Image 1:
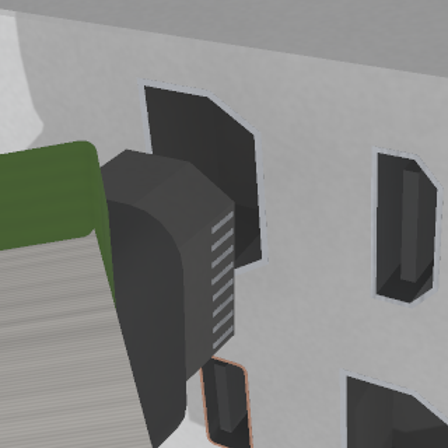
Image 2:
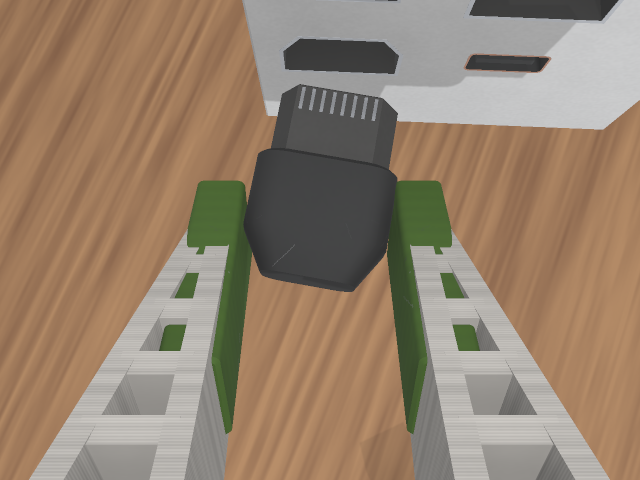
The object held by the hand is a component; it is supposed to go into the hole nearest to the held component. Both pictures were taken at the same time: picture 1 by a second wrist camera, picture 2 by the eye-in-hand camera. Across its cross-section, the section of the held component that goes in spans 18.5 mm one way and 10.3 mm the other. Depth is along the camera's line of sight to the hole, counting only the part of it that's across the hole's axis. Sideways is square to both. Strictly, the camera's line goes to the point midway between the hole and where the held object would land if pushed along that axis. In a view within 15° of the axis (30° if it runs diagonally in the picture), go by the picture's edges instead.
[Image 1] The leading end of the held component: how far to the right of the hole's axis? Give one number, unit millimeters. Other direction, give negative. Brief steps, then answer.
Tip at (182, 256), hole at (205, 187)
Gap along the axis ≈ 10.2 mm
Pushed straight in, it lands at (240, 196)
Its miss has a component of 31.3 px to the right
Scale that way ≈ 10.8 px/mm
Offset = 31.3 / 10.8 = 2.9 mm
So: 2.9
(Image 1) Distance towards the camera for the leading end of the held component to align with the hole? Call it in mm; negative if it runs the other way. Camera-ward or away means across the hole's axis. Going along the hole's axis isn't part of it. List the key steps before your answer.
Image 1: tip at (182, 256), hole at (205, 187)
Image 2: tip at (339, 104), hole at (340, 56)
Let g be the gap along the axis, d the offset away from image 1's camera, and s the offset to the right in image 1
s ≈ 2.9 mm
In image 1 it looks 5.5 mm out along the axis: 0.71 g + 0.7 d - 0.01 s = 5.5
In image 2 it looks 0.1 mm across the axis (right is positive): 0.75 d + 0.66 s = 0.1
Solving: g = 10.2 mm, d = -2.4 mm
So: -2.4
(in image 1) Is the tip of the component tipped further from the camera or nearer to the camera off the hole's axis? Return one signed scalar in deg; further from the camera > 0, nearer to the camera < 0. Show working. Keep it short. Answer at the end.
If it were straight, the component would be seen about 48° from end-on
It's seen about 41° from end-on
Its back end leans 48 - 41 = 7° nearer to the camera, so its tip points further from the camera
So: 7
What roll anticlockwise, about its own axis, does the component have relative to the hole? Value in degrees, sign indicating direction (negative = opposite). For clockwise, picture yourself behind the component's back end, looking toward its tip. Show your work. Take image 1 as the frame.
Across its tip, its midline runs from (132, 243) to (235, 269)
Matched to the hole, that would run from (132, 243) to (235, 269)
So it's rolled about 0°
So: 0
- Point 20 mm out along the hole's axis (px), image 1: (84, 308)
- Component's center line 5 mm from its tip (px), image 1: (152, 281)
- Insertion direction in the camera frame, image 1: [0.59, -0.60, 0.54]
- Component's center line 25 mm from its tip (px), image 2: (311, 257)
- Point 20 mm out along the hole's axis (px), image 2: (336, 171)
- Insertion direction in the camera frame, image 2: [0.04, -0.98, 0.19]
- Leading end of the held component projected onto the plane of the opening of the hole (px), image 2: (342, 45)
